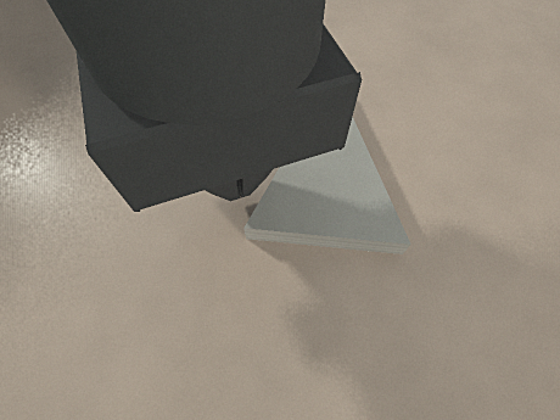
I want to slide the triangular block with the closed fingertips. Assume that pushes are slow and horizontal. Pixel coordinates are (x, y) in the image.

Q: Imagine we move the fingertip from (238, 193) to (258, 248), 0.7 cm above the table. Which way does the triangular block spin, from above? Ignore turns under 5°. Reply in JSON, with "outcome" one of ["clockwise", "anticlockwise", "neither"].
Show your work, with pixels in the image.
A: In the image, it goes mostly down.
The center of mass is at (327, 178).
The push's line passes left of the center of mass.
Pushing down, left of the center of mass, turns it counterclockwise.
Answer: {"outcome": "anticlockwise"}
